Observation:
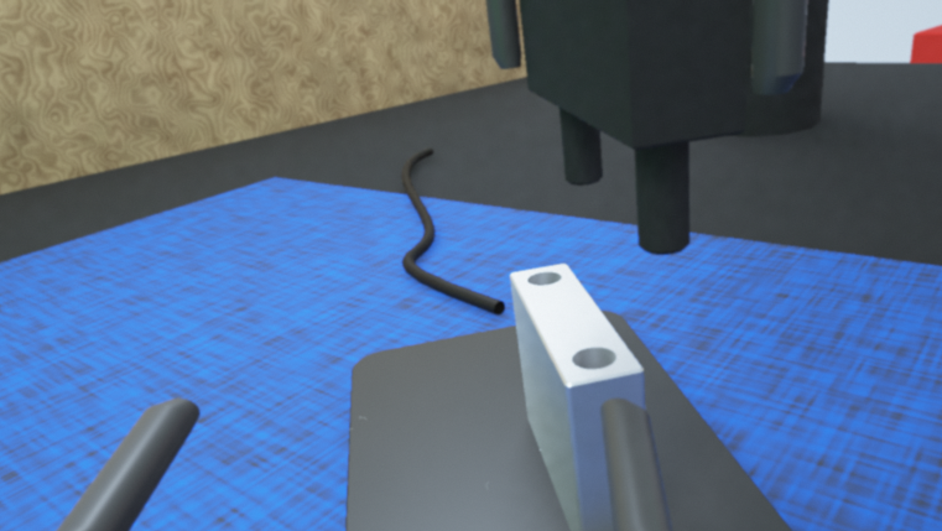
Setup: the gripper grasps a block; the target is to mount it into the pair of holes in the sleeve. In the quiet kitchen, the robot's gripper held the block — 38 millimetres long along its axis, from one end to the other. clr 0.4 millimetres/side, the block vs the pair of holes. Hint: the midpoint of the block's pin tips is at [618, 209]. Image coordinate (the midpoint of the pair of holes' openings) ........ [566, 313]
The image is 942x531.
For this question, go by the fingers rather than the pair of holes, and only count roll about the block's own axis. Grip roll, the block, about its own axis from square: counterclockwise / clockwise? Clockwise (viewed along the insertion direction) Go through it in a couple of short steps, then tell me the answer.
Across its lower end, its midline runs from [598, 212] to [637, 205]
Square in the fingers, that would run from [601, 214] to [634, 204]
So it's rolled about 19° clockwise
Final answer: Clockwise
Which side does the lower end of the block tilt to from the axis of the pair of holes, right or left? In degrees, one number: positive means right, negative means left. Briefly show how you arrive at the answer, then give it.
Lower end at [618, 209]
20 mm back along its center line: [610, 67]
If it were straight, that would be at [610, 67]
The difference has a component of 0.0 px left
At about 7.44 px/mm, that's 0.0 / 7.44 = 0.0 mm
Its rear end leans asin(0.0 / 20) = 0° that way
Final answer: 0
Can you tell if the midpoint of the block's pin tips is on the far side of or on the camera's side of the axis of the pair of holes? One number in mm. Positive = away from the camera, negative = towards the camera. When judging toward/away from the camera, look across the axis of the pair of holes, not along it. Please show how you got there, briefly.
Lower end at [618, 209], pair of holes at [566, 313]
Gap along the axis ≈ 23.6 mm
Pushed straight in, it lands at [625, 349]
Its miss has a component of 39.9 px towards the camera
Scale that way ≈ 2.68 px/mm
Offset = 39.9 / 2.68 = 14.9 mm
Final answer: -14.9
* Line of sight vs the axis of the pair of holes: 64 degrees
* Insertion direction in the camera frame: [0.10, 0.90, 0.43]
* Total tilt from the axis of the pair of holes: 0 degrees
